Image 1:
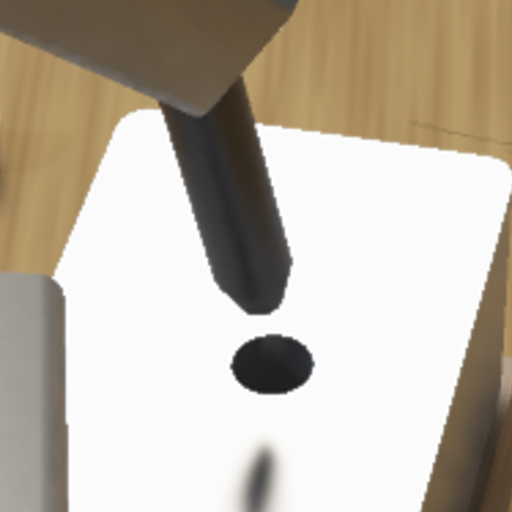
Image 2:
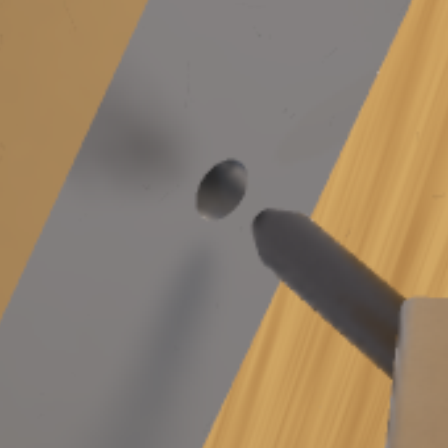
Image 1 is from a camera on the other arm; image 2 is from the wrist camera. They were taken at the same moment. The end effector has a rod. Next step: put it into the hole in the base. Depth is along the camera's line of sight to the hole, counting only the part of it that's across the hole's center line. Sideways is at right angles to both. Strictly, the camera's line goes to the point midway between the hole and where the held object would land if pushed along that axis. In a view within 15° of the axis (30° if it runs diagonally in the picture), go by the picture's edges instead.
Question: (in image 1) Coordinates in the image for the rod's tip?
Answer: [261, 299]
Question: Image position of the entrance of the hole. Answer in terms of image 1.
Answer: [272, 364]
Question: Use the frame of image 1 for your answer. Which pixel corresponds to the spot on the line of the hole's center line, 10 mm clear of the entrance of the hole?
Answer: [269, 279]
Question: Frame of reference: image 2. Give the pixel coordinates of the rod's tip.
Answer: [266, 224]
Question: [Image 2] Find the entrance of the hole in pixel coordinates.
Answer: [222, 190]
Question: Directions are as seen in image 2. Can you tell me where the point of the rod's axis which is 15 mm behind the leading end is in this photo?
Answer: [348, 294]
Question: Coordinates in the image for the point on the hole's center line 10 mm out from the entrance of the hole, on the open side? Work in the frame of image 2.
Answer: [285, 230]
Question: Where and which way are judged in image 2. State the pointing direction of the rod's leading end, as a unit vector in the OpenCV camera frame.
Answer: [-0.59, -0.39, 0.71]
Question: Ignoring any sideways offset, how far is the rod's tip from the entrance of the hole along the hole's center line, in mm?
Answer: 7.9 mm
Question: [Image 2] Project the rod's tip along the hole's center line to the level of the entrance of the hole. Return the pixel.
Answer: [216, 192]
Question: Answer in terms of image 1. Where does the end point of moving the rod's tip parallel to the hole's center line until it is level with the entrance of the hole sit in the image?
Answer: [264, 366]
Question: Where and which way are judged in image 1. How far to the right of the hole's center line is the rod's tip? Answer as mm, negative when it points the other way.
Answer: -0.7
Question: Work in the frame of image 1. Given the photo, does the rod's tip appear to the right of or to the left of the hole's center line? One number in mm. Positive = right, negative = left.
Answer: -0.7
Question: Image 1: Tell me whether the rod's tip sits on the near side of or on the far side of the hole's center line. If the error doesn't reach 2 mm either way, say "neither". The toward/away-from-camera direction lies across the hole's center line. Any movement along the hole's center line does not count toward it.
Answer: neither
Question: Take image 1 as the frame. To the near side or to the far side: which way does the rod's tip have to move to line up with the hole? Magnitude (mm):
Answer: 0.2 mm to the far side
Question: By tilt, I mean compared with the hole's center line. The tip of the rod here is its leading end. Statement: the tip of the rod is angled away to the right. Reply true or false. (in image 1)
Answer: true
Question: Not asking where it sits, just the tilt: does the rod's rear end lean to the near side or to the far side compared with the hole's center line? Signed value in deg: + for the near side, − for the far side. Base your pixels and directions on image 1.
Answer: 1
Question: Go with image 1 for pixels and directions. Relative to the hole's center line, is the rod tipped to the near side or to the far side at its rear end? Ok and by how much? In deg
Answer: 1 degree to the near side
